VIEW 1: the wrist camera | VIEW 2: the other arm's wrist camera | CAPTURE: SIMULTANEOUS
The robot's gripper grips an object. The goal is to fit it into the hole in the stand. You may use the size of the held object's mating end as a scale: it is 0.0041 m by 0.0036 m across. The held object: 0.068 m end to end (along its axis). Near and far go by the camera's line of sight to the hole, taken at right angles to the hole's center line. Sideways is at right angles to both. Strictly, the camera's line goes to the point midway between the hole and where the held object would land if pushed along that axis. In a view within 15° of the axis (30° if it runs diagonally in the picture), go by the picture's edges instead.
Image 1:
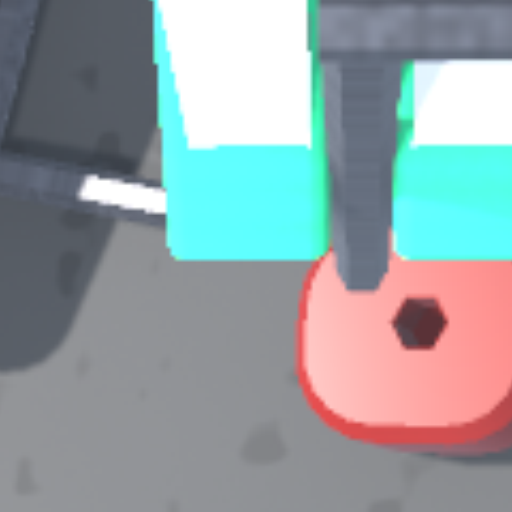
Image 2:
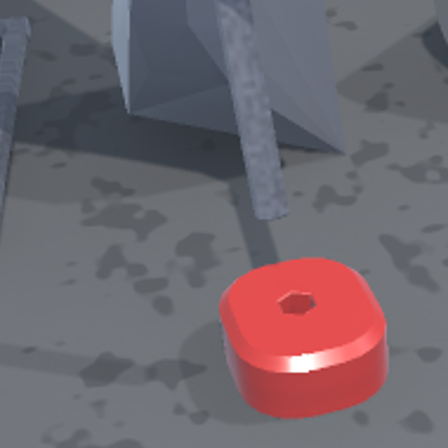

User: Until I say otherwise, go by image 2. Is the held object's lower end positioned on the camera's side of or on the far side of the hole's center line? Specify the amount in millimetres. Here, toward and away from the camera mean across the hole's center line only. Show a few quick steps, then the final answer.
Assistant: Image 2: tip at [272, 216], hole at [296, 302]
Image 1: tip at [361, 270], hole at [419, 322]
Let g be the gap along the axis, d the offset away from image 2's camera, and s the offset to the right in image 2
s ≈ -1.8 mm
In image 2 it looks 10.2 mm out along the axis: 0.8 g + 0.6 d = 10.2
In image 1 it looks 5.7 mm out along the axis: 0.36 g - 0.91 d - 0.2 s = 5.7
Solving: g = 13.2 mm, d = -0.6 mm
Answer: Camera's side, 0.6 mm
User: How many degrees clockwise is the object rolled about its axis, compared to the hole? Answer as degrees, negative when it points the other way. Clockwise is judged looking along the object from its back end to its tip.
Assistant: -4
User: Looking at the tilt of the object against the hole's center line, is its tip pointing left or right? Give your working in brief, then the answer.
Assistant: Tip at [272, 216]
20 mm back along its center line: [239, 43]
If it were straight, that would be at [255, 60]
The difference has a component of 14.8 px left
At about 9.22 px/mm, that's 14.8 / 9.22 = 1.6 mm
Its back end leans asin(1.6 / 20) = 5° that way, so its tip points right
Answer: Right
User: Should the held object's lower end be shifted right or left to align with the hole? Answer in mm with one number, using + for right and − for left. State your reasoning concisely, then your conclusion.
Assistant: Tip at [272, 216], hole at [296, 302]
Gap along the axis ≈ 13.3 mm
Pushed straight in, it lands at [282, 307]
Its miss has a component of 14.7 px left
Scale that way ≈ 8.17 px/mm
Offset = 14.7 / 8.17 = 1.8 mm
Answer: 1.8
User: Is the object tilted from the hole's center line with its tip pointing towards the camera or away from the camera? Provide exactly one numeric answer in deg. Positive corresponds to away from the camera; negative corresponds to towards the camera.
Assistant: -20
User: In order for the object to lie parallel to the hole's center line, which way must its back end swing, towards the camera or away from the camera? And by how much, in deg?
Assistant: Towards, 20°
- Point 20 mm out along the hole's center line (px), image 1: [330, 278]
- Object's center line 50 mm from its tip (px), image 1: [361, 105]
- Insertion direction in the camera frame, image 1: [0.34, 0.23, 0.91]
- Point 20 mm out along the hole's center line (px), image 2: [283, 163]
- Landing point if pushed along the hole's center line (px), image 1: [418, 299]
